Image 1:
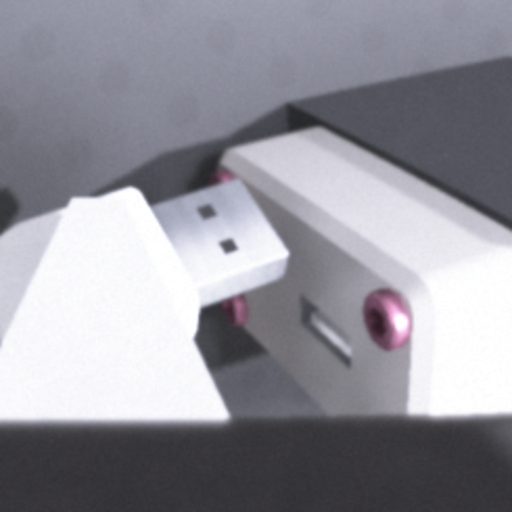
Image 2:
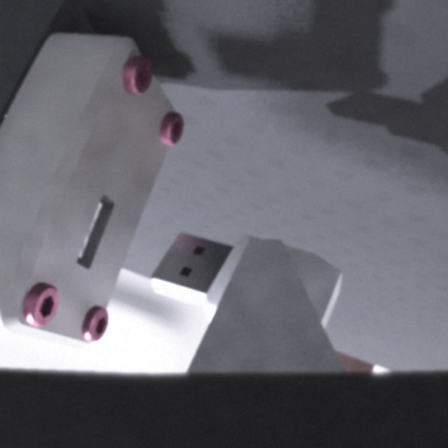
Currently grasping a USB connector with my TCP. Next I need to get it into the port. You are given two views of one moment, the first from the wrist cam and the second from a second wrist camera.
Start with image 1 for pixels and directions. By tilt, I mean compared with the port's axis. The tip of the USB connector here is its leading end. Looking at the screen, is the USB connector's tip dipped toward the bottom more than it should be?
No

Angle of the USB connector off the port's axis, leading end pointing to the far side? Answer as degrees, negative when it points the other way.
-1

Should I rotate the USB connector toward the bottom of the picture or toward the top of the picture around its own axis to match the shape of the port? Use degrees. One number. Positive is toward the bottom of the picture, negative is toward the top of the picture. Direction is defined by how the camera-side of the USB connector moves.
-26

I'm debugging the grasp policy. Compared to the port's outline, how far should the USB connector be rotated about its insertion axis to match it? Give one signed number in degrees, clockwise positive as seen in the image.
-26°

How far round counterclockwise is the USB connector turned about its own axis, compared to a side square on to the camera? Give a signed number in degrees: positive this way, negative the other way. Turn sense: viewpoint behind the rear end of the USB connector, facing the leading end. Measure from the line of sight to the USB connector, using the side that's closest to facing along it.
35

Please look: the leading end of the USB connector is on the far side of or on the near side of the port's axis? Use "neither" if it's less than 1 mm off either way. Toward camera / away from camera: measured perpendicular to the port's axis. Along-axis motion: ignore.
Near side

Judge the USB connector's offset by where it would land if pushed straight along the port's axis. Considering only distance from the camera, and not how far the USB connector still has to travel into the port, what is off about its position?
It is too close to the camera

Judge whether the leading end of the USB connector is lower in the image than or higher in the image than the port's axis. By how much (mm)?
Higher, 13.9 mm

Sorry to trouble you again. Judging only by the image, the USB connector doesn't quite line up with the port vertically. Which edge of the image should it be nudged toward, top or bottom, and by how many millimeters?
Bottom, 13.9 mm

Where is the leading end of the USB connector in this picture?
[261, 226]

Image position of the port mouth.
[324, 330]

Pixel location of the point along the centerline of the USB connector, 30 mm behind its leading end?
[7, 313]

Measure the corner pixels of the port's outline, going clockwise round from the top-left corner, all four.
[299, 292], [351, 337], [350, 370], [300, 324]

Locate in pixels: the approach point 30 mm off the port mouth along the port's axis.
[95, 406]

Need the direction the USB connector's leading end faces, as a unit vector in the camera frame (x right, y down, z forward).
[0.93, -0.32, 0.19]

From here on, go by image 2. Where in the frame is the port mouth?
[96, 232]

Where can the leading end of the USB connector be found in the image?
[167, 261]

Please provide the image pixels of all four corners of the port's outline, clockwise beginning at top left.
[103, 193], [115, 203], [89, 270], [76, 262]

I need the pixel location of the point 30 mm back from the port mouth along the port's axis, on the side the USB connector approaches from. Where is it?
[267, 280]

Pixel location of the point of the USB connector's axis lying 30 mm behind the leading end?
[320, 306]

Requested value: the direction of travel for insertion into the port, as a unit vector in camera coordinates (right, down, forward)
[-0.94, -0.28, 0.20]

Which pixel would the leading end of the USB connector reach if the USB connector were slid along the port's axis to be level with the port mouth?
[134, 251]

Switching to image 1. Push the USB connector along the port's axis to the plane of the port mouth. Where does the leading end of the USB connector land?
[316, 211]
